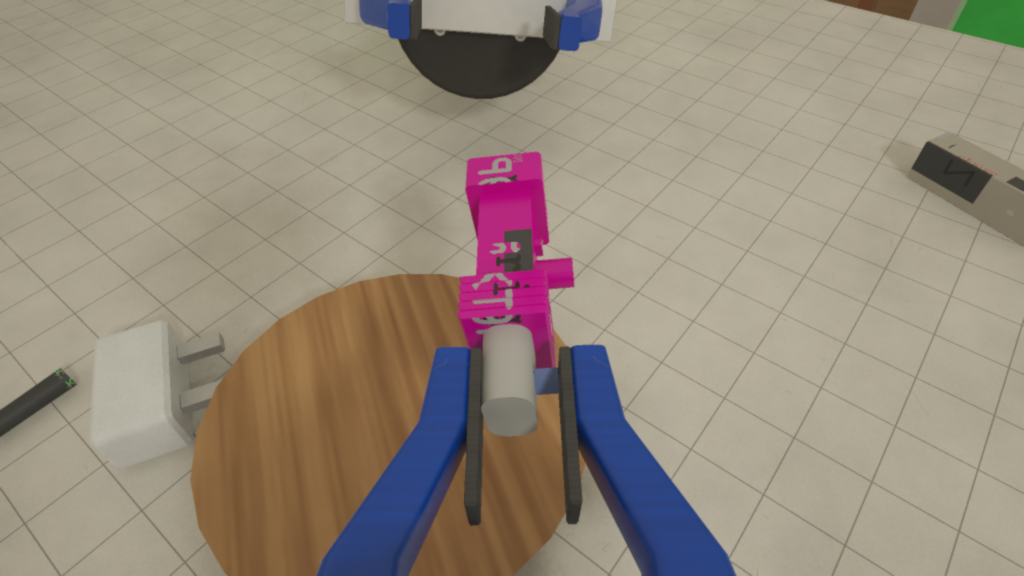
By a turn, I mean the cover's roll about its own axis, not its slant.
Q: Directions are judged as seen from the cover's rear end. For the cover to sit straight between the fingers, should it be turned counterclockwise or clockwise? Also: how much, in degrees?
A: 5.9° clockwise

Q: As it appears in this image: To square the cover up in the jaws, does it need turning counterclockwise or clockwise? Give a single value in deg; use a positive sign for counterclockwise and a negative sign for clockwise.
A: -5.9

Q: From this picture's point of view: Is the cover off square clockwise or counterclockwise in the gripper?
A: Counterclockwise
